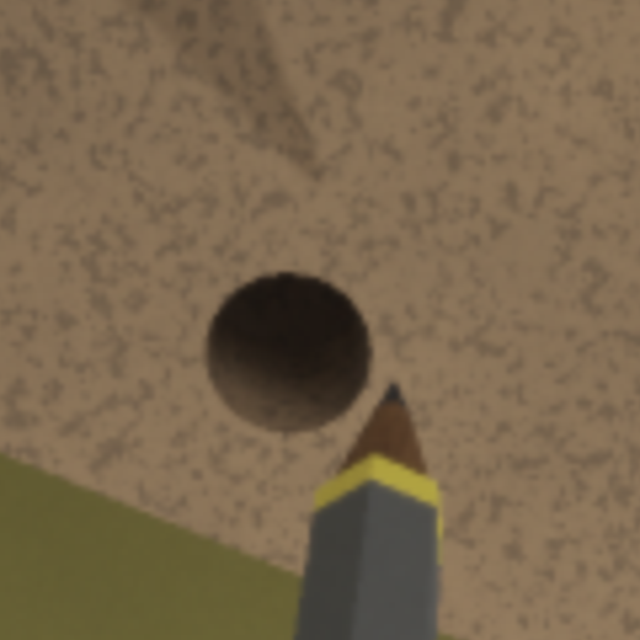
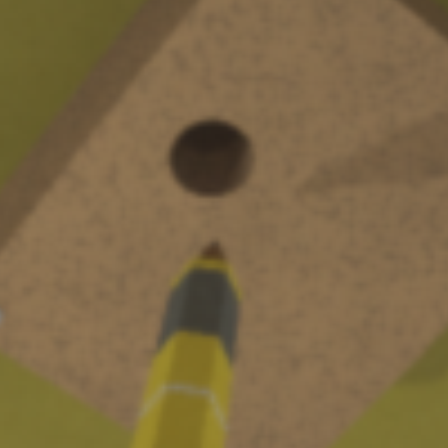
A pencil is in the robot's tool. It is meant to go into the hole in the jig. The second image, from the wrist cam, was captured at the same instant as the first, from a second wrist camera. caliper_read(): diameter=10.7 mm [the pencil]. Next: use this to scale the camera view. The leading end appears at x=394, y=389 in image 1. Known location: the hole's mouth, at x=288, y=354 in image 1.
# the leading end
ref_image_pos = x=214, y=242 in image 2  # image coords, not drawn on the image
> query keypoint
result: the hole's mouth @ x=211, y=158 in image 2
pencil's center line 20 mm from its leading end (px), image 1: x=379, y=518
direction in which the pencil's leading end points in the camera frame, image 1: [0.08, -0.66, 0.75]
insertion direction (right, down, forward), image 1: [0.00, -0.56, 0.83]
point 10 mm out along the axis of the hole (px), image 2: x=214, y=182
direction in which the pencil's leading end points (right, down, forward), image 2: [0.11, -0.47, 0.87]
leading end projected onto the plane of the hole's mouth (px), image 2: x=211, y=207
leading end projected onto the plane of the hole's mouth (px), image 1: x=390, y=330
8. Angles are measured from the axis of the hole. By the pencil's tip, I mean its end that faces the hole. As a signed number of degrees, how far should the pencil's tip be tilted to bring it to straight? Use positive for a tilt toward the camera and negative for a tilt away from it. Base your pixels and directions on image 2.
+7°
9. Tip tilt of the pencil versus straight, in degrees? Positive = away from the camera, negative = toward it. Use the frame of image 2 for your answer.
+7°
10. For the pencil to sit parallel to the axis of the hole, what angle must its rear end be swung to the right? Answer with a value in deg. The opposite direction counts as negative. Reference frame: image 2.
5
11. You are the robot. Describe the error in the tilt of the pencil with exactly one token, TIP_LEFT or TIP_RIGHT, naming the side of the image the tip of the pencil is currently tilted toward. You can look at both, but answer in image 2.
TIP_RIGHT
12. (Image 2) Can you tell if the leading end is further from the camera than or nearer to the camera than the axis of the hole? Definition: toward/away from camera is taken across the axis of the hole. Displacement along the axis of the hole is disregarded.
further
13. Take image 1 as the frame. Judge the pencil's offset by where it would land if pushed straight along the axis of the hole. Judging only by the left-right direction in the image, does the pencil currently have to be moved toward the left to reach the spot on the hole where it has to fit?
Yes
